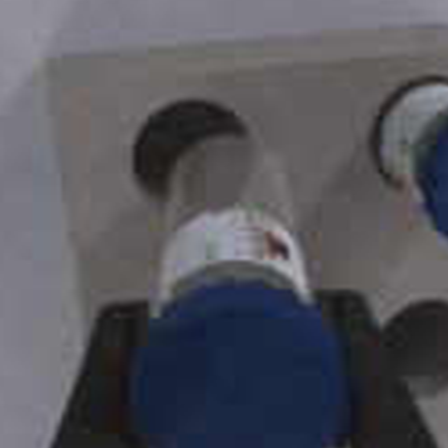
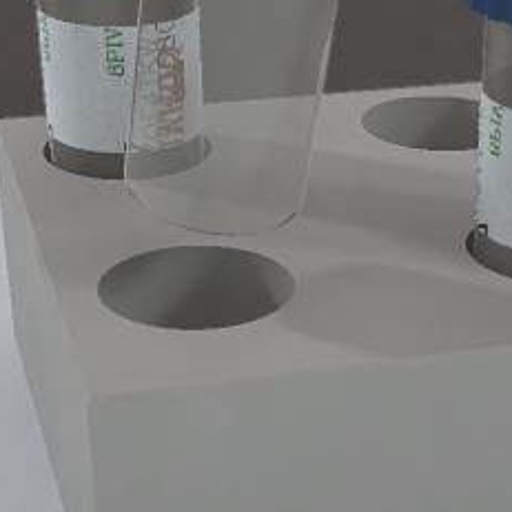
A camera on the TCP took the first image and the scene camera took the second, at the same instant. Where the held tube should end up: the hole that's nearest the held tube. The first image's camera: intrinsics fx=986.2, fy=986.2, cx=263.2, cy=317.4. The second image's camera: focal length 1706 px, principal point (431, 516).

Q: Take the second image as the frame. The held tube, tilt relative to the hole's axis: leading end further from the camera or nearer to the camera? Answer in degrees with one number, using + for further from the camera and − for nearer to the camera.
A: 8

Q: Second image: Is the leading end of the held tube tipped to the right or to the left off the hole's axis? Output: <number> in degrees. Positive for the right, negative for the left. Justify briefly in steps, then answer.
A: Leading end at (213, 192)
20 mm back along its center line: (231, 54)
If it were straight, that would be at (208, 44)
The difference has a component of 22.7 px to the right
At about 7.91 px/mm, that's 22.7 / 7.91 = 2.9 mm
Its back end leans asin(2.9 / 20) = 8° that way, so its leading end points to the left
So: -8

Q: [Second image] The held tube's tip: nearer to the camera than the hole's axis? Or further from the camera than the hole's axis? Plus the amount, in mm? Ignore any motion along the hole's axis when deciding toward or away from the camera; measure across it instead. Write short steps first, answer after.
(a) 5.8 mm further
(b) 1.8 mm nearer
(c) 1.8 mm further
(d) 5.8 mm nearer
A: The second image: leading end at (213, 192), hole at (196, 285)
The first image: leading end at (227, 189), hole at (193, 161)
Let g be the gap along the axis, d the offset away from the second image's camera, and s the offset to the right in the second image
s ≈ 2.8 mm
In the second image it looks 12.4 mm out along the axis: 0.91 g + 0.42 d = 12.4
In the first image it looks 2.8 mm across the axis (right is positive): 0.78 d - 0.62 s = 2.8
Solving: g = 10.9 mm, d = 5.8 mm
So: a

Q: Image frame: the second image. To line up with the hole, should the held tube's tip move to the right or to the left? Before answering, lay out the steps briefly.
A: Leading end at (213, 192), hole at (196, 285)
Gap along the axis ≈ 11.0 mm
Pushed straight in, it lands at (216, 267)
Its miss has a component of 20.5 px to the right
Scale that way ≈ 7.41 px/mm
Offset = 20.5 / 7.41 = 2.8 mm
So: Left
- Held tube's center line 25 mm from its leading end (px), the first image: (230, 241)
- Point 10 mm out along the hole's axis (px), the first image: (200, 172)
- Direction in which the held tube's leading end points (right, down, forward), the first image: [-0.05, -0.49, 0.87]
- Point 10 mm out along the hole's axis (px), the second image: (193, 216)
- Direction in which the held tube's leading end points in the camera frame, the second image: [-0.19, 0.76, 0.63]
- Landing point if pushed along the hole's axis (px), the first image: (218, 176)
